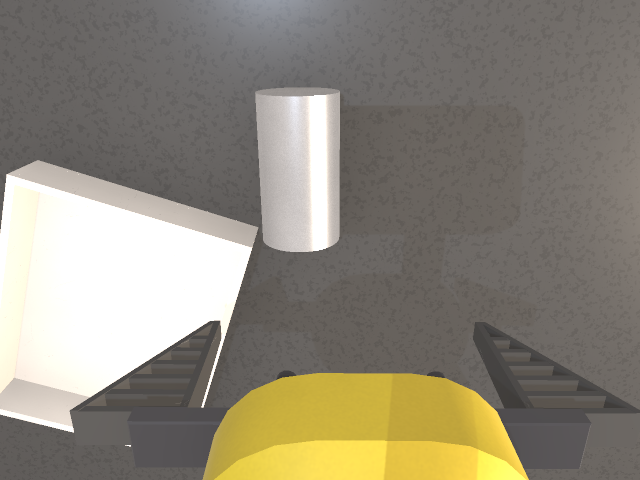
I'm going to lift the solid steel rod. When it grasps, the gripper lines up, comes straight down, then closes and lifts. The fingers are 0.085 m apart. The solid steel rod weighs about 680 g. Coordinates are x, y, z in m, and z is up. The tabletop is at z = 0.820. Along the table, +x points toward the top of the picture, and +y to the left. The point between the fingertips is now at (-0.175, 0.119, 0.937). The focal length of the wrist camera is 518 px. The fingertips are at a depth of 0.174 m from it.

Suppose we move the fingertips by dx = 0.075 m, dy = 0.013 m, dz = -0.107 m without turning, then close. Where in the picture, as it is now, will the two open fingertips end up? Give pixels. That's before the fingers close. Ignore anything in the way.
(222, 71) and (402, 72)

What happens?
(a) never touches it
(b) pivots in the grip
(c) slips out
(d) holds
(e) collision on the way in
a

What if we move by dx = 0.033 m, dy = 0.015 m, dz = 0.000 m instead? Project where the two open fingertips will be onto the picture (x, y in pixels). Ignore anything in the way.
(167, 238) and (439, 239)

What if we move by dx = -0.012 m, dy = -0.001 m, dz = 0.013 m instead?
(218, 381) and (483, 382)
